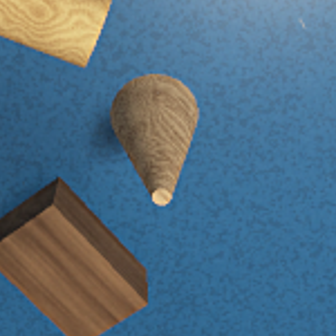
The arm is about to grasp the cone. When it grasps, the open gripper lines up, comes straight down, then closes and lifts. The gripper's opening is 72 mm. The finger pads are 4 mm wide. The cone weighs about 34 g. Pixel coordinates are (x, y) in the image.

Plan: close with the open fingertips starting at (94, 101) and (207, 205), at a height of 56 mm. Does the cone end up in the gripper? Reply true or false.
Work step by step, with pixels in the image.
Way in: clear.
The fingers overlap it by 25 mm from their tips.
Width at the pads: 18 mm
Once gripped, the pads press on it about 15° from head-on.
Weight: about 34 g
Center of mass: (155, 134), 2 mm horizontally from the middle of where it's gripped
The pads can hold that.
Answer: true
